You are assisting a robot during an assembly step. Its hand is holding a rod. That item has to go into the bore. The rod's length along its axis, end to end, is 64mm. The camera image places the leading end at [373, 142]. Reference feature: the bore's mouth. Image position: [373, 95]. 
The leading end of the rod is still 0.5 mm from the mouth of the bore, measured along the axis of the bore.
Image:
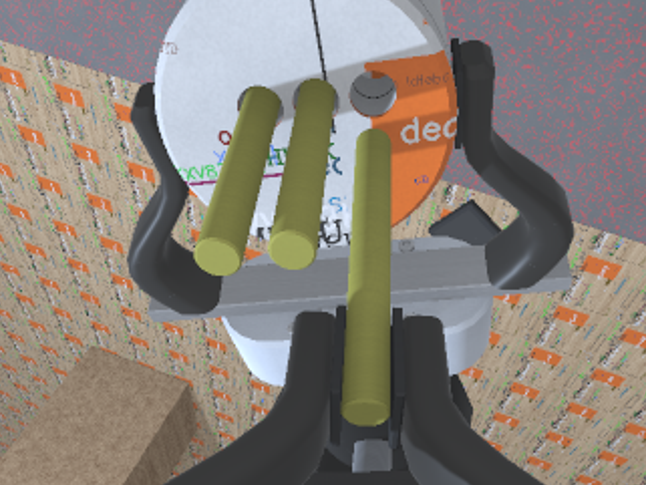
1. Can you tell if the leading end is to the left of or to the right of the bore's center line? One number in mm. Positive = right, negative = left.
0

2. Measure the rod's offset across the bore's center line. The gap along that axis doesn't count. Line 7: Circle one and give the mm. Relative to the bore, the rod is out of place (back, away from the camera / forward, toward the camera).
Back, away from the camera, 10 mm

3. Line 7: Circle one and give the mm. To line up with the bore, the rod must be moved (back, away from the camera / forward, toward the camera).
Forward, toward the camera, 10 mm

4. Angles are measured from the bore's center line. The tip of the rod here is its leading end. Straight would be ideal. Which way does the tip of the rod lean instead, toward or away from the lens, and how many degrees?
Toward the lens, 6°

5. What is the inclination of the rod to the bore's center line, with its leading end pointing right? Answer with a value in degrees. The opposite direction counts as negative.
0

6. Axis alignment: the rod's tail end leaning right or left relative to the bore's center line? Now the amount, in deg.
0 degrees

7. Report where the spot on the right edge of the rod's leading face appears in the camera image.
[390, 143]

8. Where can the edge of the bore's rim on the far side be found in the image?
[372, 118]

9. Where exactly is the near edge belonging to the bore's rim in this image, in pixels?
[373, 70]

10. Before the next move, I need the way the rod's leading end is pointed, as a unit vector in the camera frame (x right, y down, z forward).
[0.04, -0.81, 0.58]

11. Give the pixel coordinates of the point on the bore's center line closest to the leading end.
[373, 96]
